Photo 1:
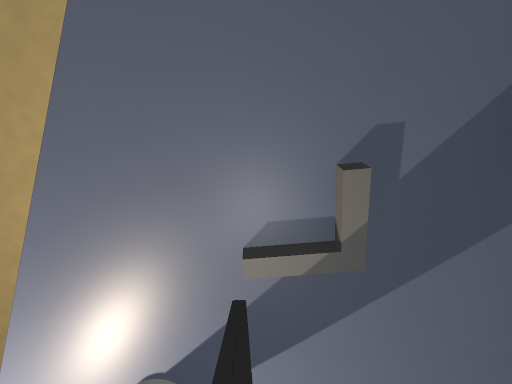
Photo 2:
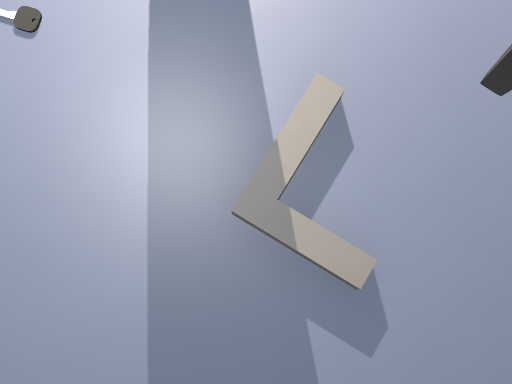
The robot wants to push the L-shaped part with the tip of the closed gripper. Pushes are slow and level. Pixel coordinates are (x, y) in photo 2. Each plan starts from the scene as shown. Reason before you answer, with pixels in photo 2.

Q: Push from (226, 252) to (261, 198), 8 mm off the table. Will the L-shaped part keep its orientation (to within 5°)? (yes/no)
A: Center of mass: (299, 189)
Looking along the push, its line passes 23 mm left of the center of mass.
Pushing on the left turns it clockwise.
Answer: no

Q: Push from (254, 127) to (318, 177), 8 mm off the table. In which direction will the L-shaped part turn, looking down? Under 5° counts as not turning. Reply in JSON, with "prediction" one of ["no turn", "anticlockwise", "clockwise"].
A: Center of mass: (299, 189)
Looking along the push, its line passes 19 mm left of the center of mass.
Pushing on the left turns it clockwise.
Answer: {"prediction": "clockwise"}

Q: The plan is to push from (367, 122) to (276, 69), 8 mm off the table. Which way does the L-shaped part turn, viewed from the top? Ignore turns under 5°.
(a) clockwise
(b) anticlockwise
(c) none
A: Center of mass: (299, 189)
Looking along the push, its line passes 79 mm right of the center of mass.
Pushing on the right turns it counterclockwise.
Answer: b

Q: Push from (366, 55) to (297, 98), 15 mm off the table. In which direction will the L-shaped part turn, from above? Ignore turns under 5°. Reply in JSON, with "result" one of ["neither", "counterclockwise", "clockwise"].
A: Center of mass: (299, 189)
Looking along the push, its line passes 65 mm right of the center of mass.
Pushing on the right turns it counterclockwise.
Answer: {"result": "counterclockwise"}

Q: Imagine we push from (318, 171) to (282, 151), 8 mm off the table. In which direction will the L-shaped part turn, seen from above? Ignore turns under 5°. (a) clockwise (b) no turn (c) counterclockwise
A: Center of mass: (299, 189)
Looking along the push, its line passes 21 mm right of the center of mass.
Pushing on the right turns it counterclockwise.
Answer: c

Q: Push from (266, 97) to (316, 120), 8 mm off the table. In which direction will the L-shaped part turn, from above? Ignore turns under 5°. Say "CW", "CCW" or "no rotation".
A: Center of mass: (299, 189)
Looking along the push, its line passes 60 mm left of the center of mass.
Pushing on the left turns it clockwise.
Answer: CW
